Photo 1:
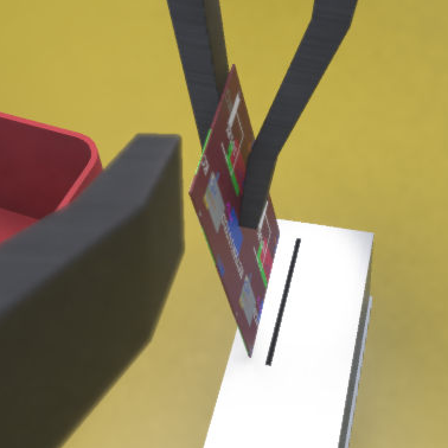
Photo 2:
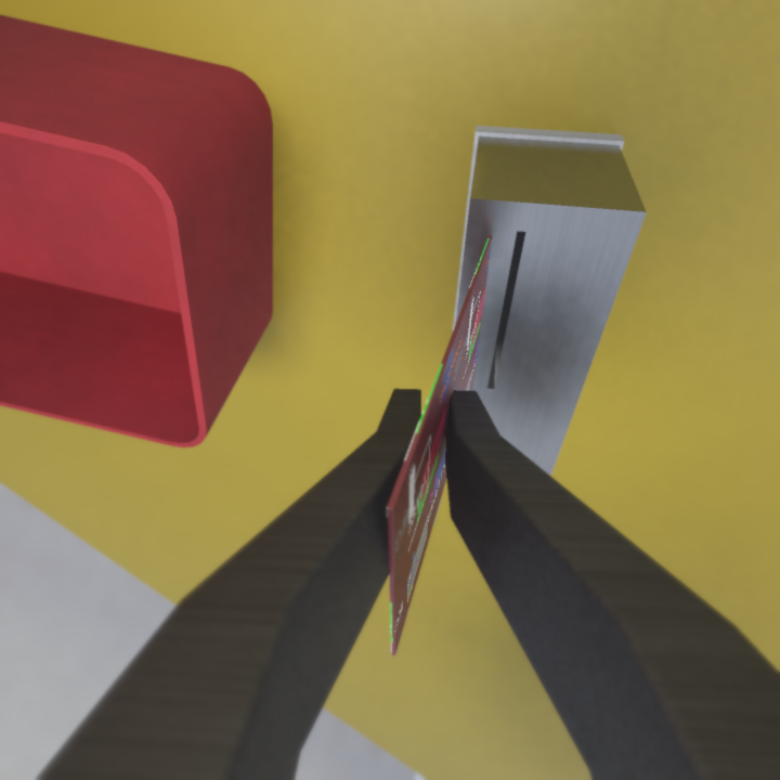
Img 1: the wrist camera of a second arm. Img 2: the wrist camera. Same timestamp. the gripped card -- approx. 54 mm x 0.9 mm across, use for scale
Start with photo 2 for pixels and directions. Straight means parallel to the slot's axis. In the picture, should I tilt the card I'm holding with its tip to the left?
Yes
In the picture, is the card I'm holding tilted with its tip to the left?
No
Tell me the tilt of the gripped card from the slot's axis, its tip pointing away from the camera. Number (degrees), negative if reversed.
1
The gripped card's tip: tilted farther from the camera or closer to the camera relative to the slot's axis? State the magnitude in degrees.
1° farther
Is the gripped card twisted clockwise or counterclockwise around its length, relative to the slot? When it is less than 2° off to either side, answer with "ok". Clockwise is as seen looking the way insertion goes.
ok
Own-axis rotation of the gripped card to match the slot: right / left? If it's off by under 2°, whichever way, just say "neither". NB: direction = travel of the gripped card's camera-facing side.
neither
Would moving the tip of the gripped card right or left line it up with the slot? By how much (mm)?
6.9 mm right
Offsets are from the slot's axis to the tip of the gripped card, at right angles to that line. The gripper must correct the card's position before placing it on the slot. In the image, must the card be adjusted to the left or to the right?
To the right
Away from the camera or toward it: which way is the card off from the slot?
toward
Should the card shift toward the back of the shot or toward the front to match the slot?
Toward the back
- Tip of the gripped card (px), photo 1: (265, 292)
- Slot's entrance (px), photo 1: (284, 298)
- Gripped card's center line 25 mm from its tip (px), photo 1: (252, 250)
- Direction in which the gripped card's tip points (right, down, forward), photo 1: [0.17, 0.70, 0.69]
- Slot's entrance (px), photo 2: (504, 319)
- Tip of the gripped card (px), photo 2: (480, 321)
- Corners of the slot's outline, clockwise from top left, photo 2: (516, 231), (525, 232), (494, 388), (487, 387)
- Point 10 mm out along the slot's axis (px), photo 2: (503, 341)
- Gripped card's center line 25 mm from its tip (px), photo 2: (462, 376)
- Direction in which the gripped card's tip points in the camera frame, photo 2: [0.30, -0.66, 0.69]
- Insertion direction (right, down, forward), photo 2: [0.17, -0.68, 0.71]
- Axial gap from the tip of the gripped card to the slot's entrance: 1.8 mm
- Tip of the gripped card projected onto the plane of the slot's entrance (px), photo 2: (480, 317)
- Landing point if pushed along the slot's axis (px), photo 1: (265, 295)
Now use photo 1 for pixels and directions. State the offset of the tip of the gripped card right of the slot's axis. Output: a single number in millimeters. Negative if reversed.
-6.6
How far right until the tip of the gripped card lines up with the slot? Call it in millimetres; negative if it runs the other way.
6.6
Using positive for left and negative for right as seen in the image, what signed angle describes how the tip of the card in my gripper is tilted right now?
-7°
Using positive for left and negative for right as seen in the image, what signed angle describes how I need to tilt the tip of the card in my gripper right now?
7°
